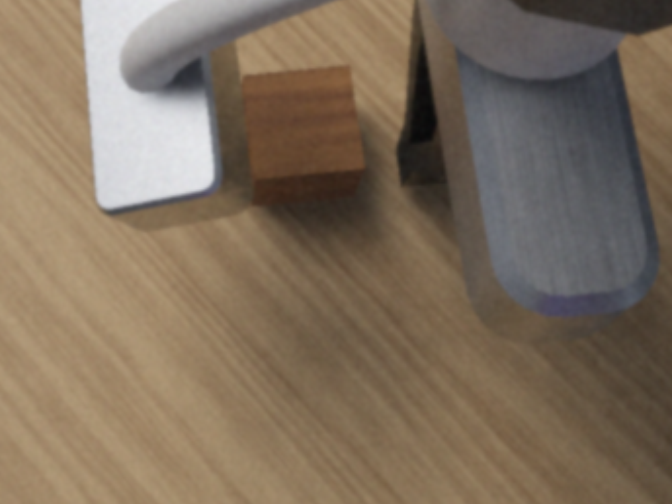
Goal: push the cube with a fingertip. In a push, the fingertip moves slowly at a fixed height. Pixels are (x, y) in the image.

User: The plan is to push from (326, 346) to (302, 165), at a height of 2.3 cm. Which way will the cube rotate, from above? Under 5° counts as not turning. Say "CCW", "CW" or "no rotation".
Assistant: no rotation

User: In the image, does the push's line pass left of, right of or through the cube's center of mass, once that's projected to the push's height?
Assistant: Through it
